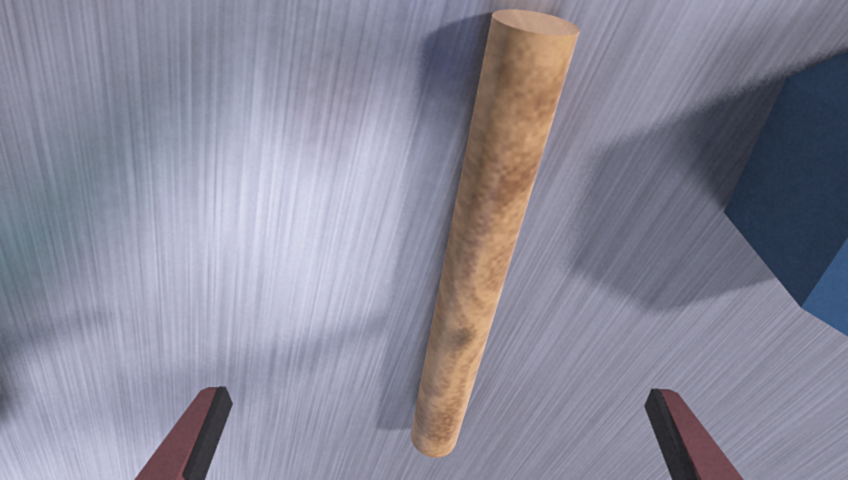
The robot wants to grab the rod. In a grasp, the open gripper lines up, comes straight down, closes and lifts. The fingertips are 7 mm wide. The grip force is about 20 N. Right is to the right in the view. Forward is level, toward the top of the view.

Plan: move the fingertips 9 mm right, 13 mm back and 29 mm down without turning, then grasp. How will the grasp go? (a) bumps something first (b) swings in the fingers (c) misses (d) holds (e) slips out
c

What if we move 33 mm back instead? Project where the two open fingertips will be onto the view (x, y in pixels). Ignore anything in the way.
(258, 467) and (613, 471)
